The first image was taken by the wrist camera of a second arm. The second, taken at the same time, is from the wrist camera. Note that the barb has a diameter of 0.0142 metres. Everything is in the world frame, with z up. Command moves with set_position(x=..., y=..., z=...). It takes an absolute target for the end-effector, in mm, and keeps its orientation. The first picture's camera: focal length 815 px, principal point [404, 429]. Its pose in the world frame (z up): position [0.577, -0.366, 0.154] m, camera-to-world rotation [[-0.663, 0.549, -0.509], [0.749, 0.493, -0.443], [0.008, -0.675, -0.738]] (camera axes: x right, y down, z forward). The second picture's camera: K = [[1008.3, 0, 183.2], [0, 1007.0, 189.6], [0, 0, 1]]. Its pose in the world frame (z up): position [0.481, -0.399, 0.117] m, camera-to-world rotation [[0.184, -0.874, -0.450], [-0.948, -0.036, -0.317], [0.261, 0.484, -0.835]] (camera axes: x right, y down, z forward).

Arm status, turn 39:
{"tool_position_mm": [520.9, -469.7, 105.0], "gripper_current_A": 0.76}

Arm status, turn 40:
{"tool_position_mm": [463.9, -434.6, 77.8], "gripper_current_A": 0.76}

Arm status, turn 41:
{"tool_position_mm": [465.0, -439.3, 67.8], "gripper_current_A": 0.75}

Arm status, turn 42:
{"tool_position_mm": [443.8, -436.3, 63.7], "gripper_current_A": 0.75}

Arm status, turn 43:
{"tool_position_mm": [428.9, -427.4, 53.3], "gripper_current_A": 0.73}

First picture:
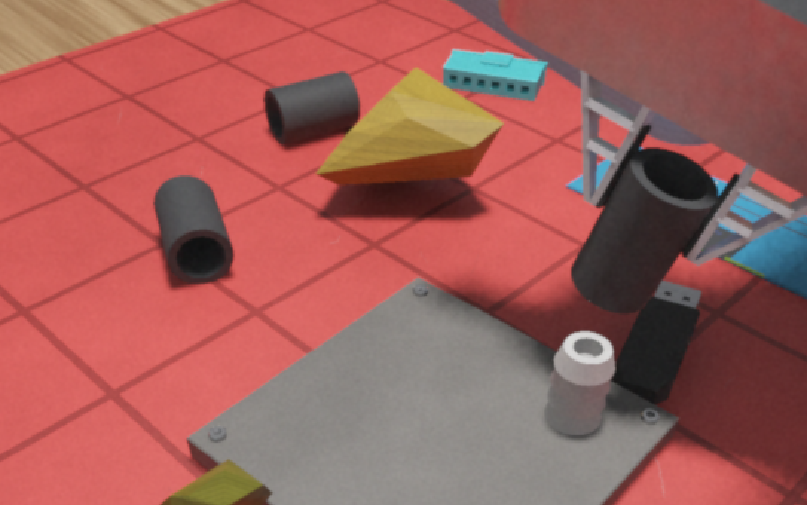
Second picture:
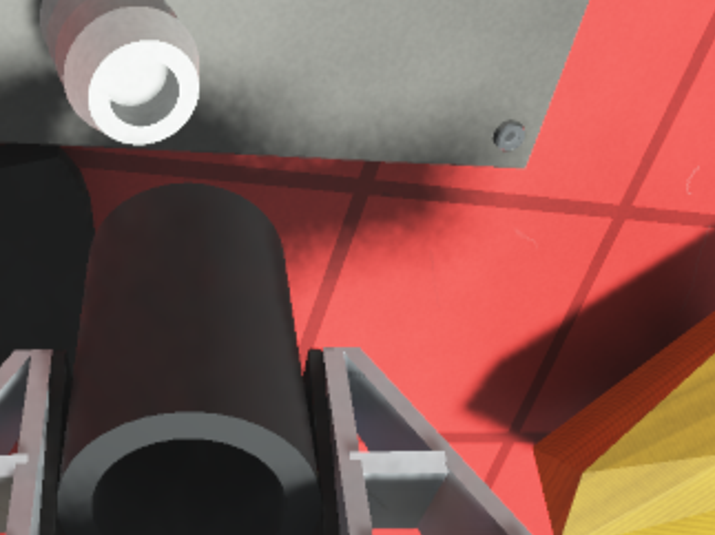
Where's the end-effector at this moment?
[428.9, -427.4, 53.3]
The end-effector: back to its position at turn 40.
set_position(x=463.9, y=-434.6, z=77.8)
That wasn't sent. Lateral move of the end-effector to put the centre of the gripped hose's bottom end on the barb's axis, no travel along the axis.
set_position(x=444.4, y=-421.8, z=53.3)
